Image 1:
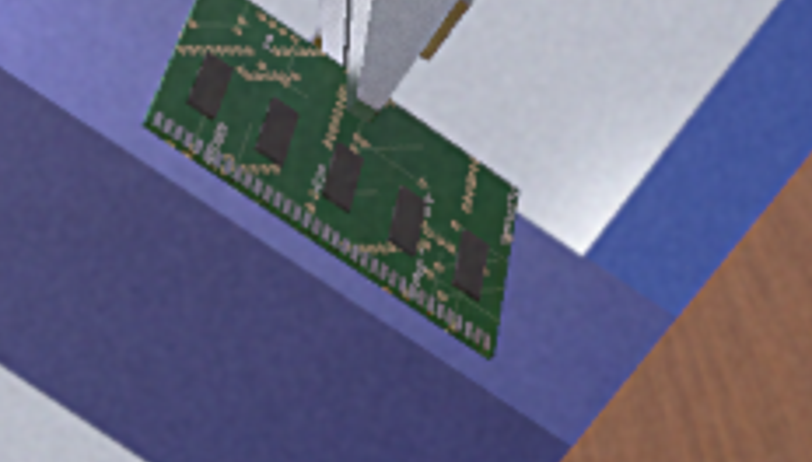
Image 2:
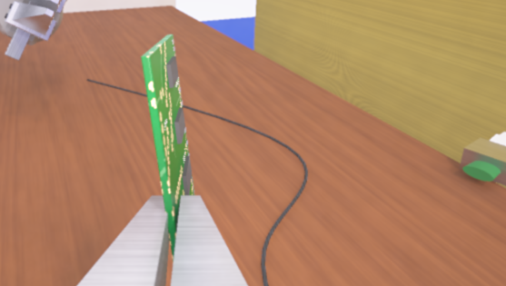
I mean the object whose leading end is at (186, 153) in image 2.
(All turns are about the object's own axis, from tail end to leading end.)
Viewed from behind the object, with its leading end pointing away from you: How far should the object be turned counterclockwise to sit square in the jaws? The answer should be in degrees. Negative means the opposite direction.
-7

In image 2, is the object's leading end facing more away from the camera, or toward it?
Away
